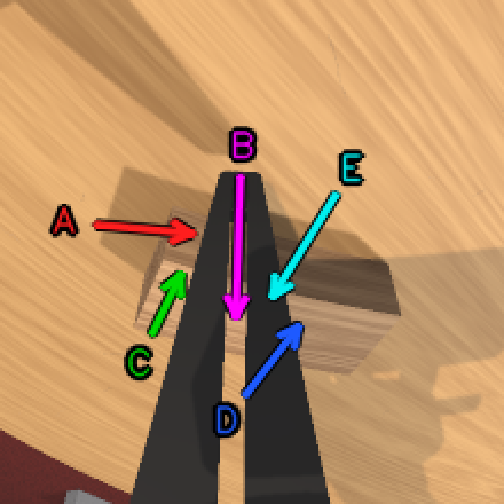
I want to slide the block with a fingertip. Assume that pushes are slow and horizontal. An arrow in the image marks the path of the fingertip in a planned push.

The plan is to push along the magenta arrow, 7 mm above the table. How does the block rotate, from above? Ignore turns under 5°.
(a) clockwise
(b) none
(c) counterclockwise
c
